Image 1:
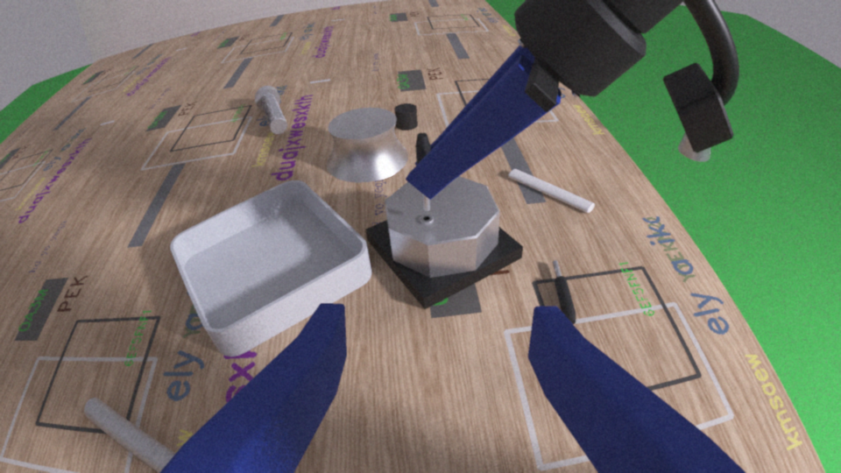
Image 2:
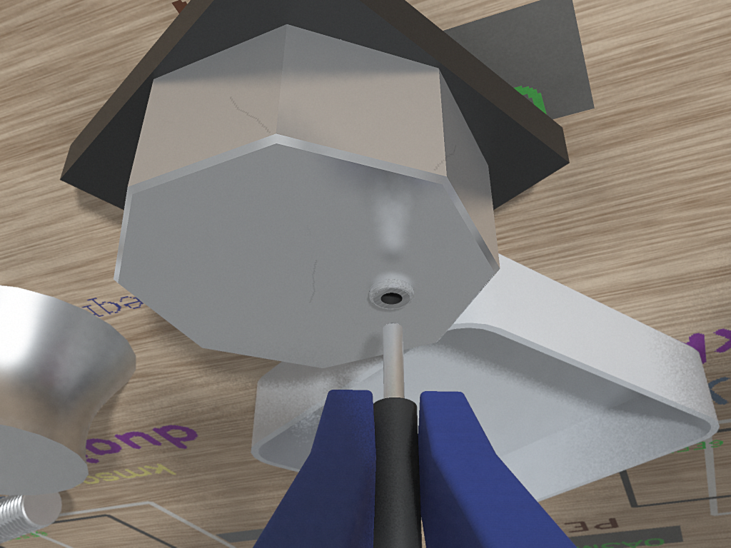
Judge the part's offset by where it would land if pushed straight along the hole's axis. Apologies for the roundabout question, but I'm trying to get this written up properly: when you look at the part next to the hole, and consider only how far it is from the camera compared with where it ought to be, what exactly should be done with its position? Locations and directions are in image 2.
Move it farther from the camera

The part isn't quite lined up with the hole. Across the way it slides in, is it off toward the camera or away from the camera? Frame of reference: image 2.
toward

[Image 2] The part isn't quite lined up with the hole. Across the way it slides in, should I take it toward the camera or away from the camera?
away
